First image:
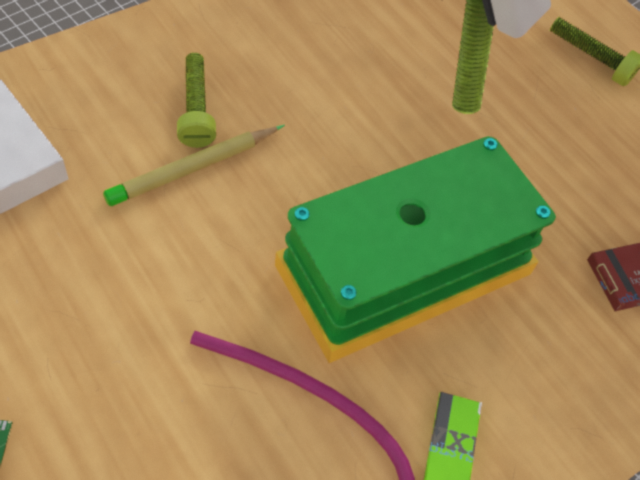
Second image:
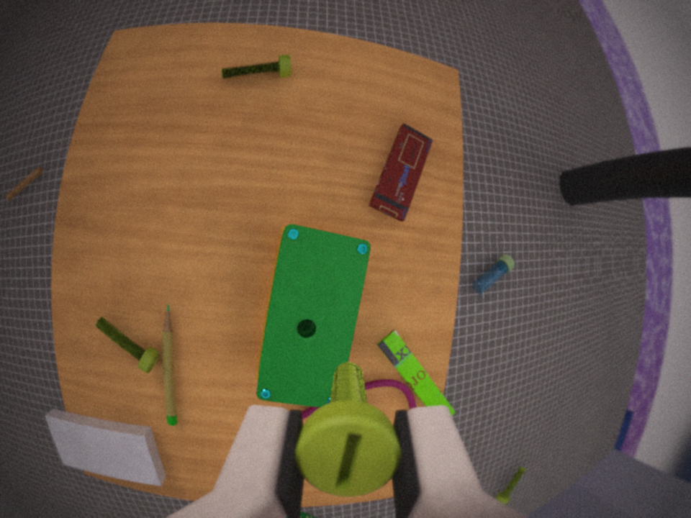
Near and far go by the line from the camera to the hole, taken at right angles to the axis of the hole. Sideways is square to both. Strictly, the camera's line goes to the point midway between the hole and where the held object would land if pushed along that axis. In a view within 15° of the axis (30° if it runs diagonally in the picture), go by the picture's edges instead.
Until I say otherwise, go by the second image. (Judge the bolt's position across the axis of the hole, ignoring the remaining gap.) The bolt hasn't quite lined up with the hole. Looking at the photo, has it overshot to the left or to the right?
It has overshot to the right.

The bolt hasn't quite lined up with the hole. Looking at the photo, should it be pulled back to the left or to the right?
It should be pulled back to the left.

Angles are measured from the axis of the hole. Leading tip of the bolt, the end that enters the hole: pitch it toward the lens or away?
Toward the lens

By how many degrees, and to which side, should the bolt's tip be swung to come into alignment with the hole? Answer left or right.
10.5 degrees, left

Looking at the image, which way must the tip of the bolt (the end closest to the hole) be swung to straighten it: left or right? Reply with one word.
left
